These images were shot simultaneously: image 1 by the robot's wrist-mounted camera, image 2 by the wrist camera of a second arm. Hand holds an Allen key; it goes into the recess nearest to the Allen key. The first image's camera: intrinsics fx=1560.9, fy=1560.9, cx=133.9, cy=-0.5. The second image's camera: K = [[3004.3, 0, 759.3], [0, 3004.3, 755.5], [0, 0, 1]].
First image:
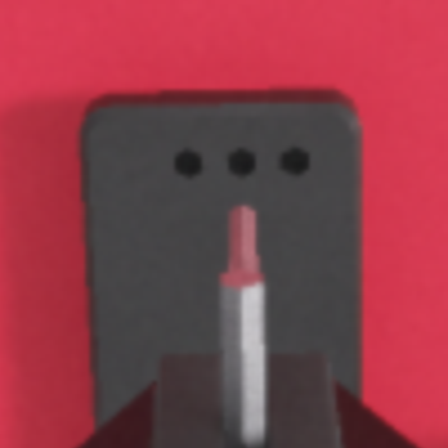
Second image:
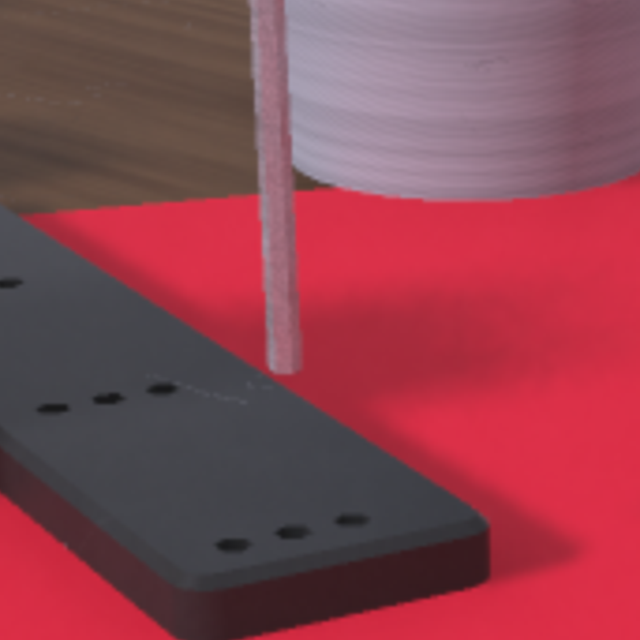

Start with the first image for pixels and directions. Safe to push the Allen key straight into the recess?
Yes. It's lined up and straight, so guide it straight in.
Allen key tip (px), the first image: (242, 217)
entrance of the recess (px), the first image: (241, 162)
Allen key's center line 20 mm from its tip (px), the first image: (243, 293)
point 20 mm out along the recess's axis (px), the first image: (243, 225)
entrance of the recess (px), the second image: (293, 532)
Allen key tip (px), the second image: (285, 370)
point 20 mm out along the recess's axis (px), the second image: (284, 347)
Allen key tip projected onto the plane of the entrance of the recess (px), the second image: (293, 532)
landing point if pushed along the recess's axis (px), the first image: (241, 163)

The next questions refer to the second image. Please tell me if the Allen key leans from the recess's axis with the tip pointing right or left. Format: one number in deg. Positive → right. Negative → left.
0
